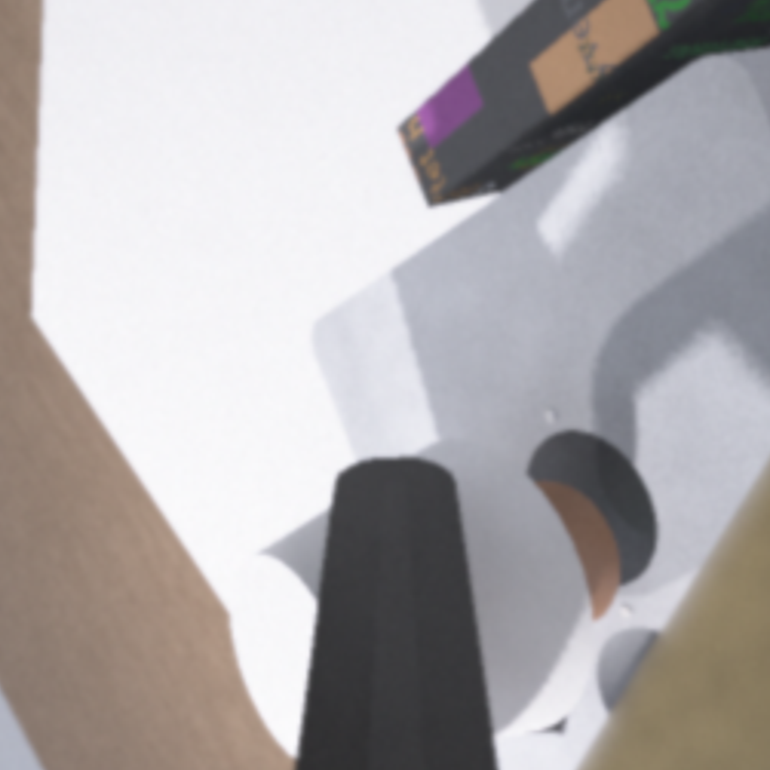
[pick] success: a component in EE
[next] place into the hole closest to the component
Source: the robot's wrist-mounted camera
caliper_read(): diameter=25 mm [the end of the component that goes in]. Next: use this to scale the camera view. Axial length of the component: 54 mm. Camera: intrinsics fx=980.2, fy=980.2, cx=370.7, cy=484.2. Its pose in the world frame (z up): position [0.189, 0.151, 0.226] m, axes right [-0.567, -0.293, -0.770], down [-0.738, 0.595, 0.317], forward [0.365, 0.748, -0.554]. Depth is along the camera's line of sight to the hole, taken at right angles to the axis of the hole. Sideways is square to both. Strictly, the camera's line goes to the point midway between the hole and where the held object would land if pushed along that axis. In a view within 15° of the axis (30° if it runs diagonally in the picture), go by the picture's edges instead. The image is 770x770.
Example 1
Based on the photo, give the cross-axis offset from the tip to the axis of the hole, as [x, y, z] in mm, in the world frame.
[2.4, -6.9, 0.0]
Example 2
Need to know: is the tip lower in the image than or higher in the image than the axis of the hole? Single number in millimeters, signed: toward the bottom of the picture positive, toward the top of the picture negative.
4
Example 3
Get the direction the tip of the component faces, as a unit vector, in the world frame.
[-0.08, 0.03, -1.00]
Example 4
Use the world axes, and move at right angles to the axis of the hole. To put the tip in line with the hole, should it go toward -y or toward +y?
-y
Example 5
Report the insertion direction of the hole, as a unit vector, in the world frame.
[0.00, 0.00, -1.00]
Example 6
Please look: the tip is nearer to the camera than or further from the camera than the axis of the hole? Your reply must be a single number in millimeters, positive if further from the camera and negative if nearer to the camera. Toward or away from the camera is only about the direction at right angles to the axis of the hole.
6
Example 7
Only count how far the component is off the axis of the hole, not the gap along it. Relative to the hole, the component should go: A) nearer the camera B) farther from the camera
A
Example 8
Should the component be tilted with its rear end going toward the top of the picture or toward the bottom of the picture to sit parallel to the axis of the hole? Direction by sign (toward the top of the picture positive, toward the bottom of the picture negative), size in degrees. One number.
-4.8
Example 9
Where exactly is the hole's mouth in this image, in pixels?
[587, 509]
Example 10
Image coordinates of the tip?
[563, 552]
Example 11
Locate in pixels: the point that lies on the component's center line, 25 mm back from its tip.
[449, 597]
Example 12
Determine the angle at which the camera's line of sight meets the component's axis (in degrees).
47.6°
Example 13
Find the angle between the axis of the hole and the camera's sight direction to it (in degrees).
45.7°
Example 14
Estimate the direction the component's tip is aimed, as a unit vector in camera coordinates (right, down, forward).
[0.80, -0.24, 0.55]
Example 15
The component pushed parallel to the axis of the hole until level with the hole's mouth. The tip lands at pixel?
[577, 544]
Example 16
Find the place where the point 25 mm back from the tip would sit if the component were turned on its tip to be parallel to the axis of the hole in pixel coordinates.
[454, 610]
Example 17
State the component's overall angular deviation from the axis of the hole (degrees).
4.8°
